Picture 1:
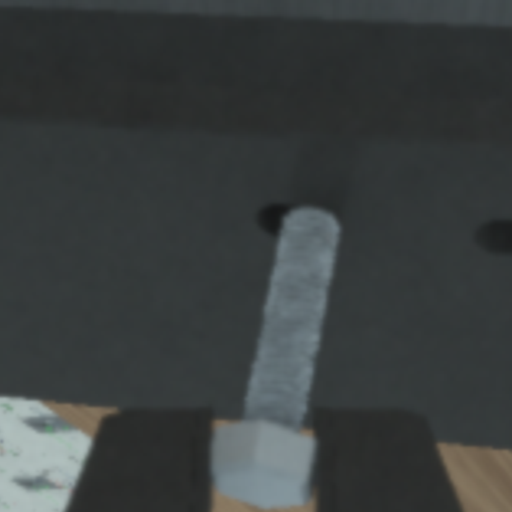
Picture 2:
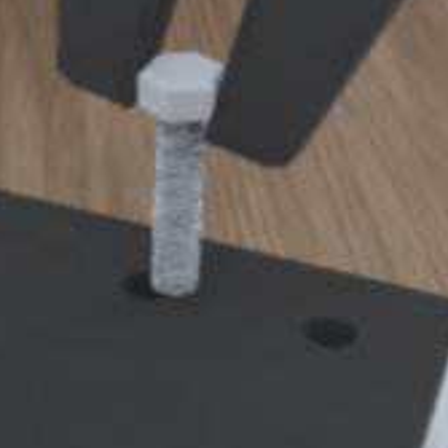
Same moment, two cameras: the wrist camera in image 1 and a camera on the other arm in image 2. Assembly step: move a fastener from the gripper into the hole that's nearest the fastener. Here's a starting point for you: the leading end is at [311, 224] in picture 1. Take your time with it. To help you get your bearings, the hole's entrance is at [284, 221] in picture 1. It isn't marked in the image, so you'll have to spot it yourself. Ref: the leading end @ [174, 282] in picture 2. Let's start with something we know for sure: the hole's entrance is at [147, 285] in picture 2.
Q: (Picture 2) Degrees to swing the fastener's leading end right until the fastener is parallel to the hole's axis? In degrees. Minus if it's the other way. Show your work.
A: Leading end at [174, 282]
20 mm back along its center line: [181, 116]
If it were straight, that would be at [186, 117]
The difference has a component of 4.5 px left
At about 10.12 px/mm, that's 4.5 / 10.12 = 0.4 mm
Its rear end leans asin(0.4 / 20) = 1° that way, so its leading end points right
Answer: -1

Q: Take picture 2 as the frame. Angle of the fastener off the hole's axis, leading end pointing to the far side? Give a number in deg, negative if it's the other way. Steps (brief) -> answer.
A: Leading end at [174, 282]
20 mm back along its center line: [181, 116]
If it were straight, that would be at [186, 117]
The difference has a component of 0.9 px to the far side
At about 4.73 px/mm, that's 0.9 / 4.73 = 0.2 mm
Its rear end leans asin(0.2 / 20) = 1° that way, so its leading end points to the near side
Answer: -1

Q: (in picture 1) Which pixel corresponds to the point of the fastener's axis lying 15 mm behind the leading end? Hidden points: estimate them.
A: [282, 372]

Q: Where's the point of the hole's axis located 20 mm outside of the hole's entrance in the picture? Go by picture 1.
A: [247, 422]

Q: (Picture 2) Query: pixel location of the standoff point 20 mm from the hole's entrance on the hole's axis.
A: [157, 121]

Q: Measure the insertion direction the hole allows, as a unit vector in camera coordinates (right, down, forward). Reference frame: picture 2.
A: [0.01, 0.88, 0.47]

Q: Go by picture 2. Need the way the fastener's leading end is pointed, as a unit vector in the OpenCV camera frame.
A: [0.03, 0.89, 0.45]

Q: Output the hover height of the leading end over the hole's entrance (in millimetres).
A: 0.7 mm

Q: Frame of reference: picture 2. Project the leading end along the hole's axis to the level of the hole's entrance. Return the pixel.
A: [174, 287]

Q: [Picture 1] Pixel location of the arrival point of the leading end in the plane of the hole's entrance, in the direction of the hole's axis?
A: [312, 218]
